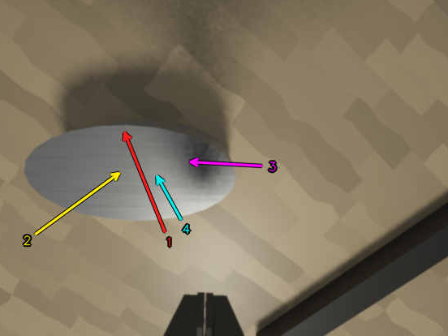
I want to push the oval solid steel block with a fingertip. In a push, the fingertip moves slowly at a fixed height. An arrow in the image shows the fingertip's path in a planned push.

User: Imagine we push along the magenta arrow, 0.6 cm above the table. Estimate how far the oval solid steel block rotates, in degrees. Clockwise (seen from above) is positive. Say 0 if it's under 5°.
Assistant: 0
